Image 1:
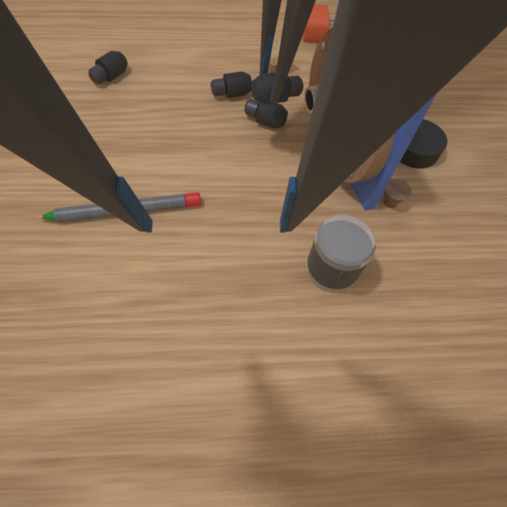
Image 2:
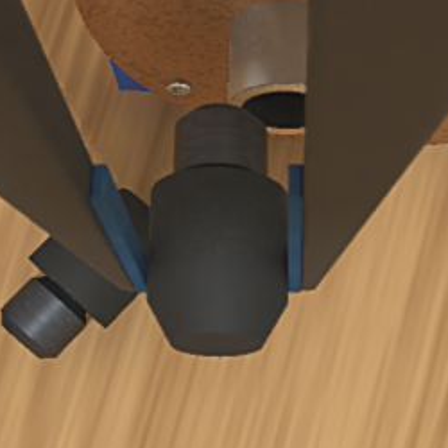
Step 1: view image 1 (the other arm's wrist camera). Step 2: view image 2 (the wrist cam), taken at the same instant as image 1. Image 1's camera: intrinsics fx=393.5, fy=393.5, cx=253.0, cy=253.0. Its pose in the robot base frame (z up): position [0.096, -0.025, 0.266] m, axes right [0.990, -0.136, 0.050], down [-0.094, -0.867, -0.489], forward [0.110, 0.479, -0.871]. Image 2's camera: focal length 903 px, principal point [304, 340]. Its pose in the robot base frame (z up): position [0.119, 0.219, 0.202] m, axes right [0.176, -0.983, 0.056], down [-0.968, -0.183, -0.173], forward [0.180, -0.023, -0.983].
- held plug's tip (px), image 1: [300, 85]
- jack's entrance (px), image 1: [309, 100]
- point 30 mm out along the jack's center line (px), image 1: [274, 106]
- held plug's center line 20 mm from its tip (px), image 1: [277, 87]
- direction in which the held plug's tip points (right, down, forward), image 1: [0.94, -0.20, 0.28]
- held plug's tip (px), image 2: [221, 119]
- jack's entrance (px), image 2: [286, 110]
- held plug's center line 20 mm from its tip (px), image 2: [219, 232]
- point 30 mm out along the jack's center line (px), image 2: [284, 278]
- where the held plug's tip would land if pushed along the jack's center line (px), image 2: [222, 93]
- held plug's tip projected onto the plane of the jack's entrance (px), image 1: [305, 84]
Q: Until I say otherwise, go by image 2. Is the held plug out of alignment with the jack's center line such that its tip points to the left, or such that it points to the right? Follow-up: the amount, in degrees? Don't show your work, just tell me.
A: 0.2 degrees left
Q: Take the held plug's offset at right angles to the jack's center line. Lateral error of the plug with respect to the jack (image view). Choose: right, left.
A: Left
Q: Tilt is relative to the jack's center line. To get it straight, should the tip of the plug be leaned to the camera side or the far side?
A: Lean it 5.5° to the camera side.
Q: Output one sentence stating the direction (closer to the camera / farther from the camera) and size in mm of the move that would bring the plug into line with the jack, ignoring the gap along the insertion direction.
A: Move it 6 mm farther from the camera.
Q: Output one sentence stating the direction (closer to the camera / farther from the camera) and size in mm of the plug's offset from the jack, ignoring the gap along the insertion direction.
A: The plug is 6 mm closer to the camera.
